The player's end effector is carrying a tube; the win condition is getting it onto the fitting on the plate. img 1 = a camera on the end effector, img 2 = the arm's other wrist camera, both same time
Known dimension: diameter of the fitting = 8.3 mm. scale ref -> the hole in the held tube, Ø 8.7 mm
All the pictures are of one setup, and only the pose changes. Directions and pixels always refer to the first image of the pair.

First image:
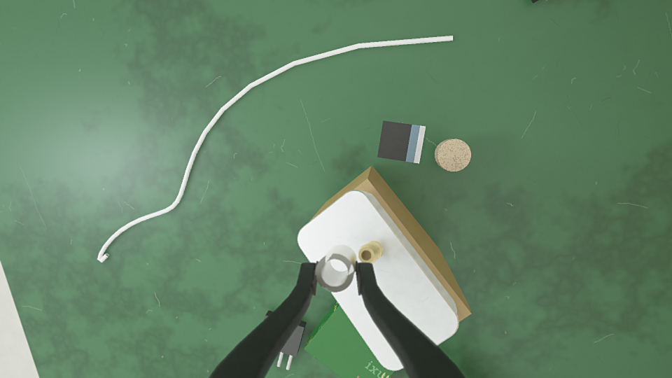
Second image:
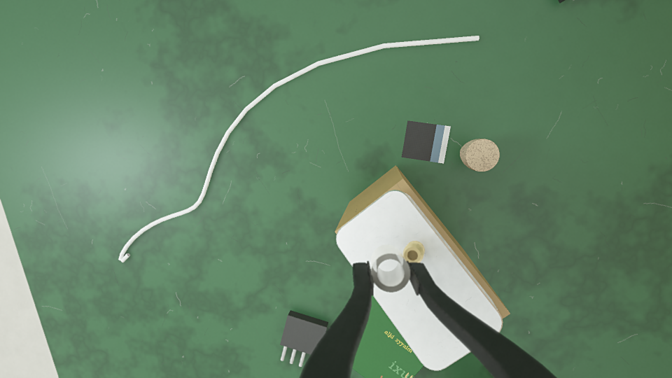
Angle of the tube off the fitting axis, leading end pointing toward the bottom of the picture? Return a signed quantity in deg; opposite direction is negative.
0
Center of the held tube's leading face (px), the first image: [341, 260]

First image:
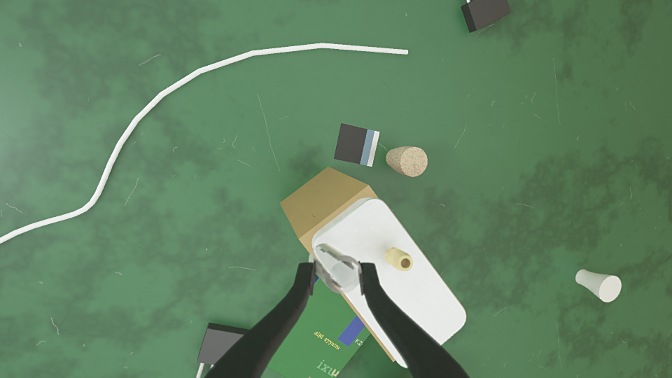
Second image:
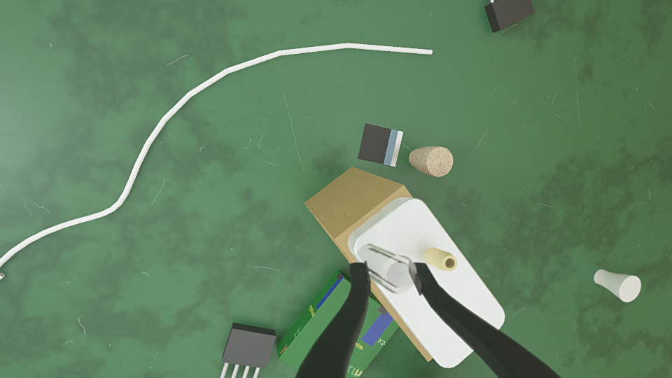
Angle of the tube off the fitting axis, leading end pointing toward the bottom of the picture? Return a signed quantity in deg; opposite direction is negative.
-2
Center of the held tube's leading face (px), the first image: [324, 258]

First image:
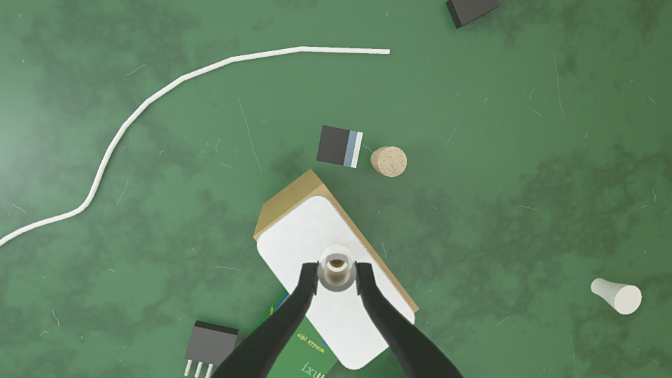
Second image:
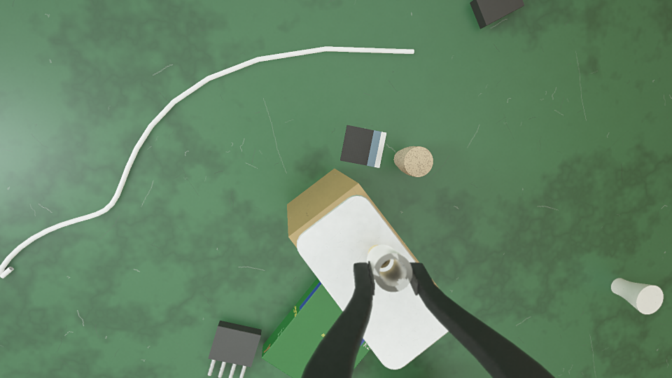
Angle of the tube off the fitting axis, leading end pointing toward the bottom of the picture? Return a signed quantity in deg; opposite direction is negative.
0
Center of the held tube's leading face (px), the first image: [336, 260]
